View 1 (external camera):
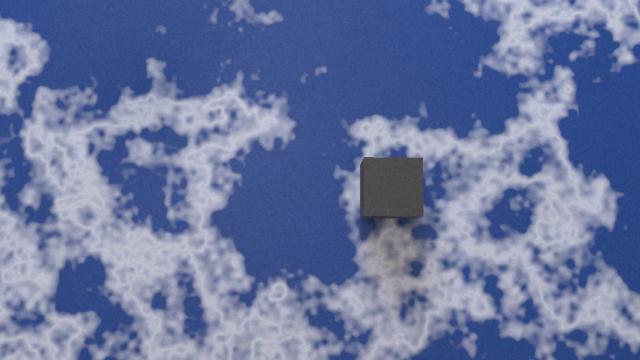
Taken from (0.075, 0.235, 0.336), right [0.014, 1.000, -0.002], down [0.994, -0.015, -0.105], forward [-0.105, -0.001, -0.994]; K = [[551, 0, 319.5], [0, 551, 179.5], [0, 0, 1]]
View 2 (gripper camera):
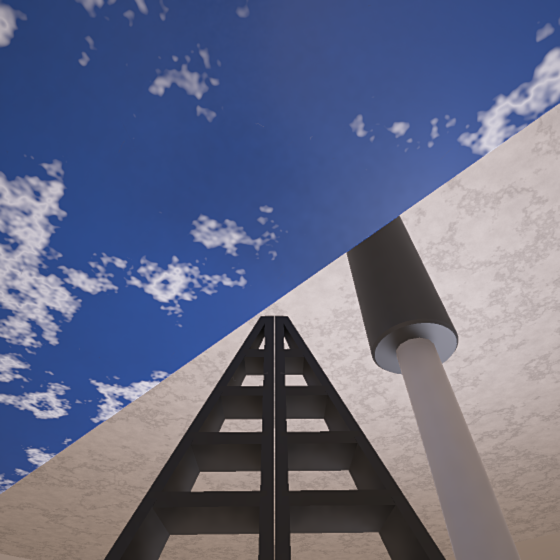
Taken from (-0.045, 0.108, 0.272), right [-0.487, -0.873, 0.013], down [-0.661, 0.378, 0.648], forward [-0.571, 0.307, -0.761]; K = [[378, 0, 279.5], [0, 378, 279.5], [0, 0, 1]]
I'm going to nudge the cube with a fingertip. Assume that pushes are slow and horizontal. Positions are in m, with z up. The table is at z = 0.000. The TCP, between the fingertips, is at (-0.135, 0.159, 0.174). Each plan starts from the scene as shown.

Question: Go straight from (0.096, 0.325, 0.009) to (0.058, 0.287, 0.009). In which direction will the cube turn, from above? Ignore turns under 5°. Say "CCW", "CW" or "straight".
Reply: straight

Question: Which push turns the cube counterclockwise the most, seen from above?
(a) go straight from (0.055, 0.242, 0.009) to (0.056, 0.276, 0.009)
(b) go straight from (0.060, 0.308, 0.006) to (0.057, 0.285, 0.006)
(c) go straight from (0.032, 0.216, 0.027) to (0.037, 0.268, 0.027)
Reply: (a)
